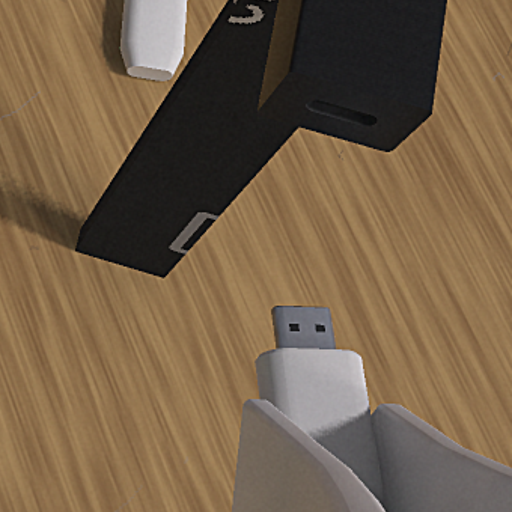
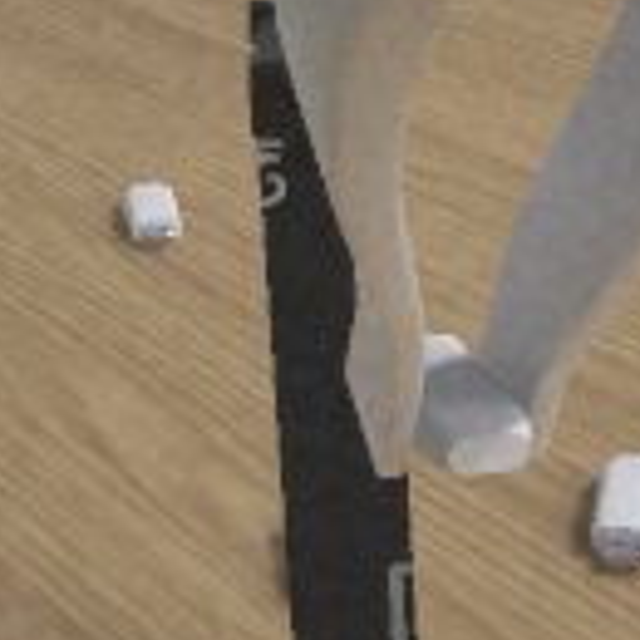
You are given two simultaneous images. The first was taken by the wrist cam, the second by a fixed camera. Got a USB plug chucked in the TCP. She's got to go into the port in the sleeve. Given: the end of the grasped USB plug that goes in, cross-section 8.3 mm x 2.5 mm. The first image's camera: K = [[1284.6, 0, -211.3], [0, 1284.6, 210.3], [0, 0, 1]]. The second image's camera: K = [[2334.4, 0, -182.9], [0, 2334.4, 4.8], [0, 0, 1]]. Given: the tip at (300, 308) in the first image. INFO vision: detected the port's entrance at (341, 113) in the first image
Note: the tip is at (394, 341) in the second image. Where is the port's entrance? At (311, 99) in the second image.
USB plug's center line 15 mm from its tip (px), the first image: (315, 412)
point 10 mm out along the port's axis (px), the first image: (329, 184)
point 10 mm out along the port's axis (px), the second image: (308, 119)
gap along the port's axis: 11.9 mm
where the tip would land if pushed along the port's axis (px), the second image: (394, 310)
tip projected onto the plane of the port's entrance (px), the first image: (312, 234)
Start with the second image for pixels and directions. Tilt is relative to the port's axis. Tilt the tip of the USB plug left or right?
Right
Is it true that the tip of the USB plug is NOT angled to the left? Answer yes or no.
no
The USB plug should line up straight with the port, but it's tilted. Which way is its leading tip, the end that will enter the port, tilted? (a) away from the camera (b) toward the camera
a
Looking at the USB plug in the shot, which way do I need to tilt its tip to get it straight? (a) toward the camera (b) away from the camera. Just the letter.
a
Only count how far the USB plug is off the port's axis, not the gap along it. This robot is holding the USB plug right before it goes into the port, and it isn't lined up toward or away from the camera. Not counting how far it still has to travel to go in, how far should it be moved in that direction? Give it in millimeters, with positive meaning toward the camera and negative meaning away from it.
+31.2 mm
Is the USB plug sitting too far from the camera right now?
Yes
